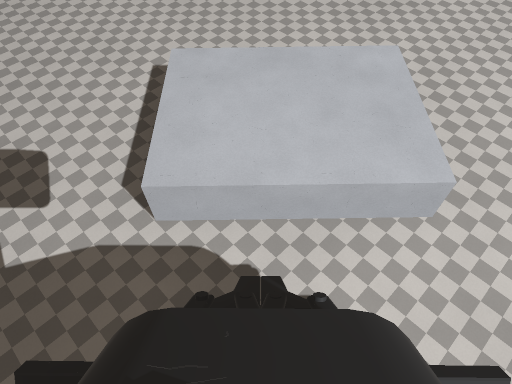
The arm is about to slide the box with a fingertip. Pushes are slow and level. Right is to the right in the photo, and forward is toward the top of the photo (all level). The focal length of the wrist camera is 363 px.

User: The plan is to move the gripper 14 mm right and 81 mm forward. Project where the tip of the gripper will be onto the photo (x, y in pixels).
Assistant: (285, 151)

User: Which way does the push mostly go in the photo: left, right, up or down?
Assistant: up

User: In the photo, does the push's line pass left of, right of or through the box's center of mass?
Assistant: Through it

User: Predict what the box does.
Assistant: It slides along with almost no turn.

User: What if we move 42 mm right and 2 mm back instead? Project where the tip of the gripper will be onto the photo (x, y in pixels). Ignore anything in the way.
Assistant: (363, 300)

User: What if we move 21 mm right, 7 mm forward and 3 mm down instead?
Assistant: (308, 283)

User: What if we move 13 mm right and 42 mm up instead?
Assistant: (299, 249)

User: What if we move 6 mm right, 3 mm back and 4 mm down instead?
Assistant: (275, 307)

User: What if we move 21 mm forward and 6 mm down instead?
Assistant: (260, 256)
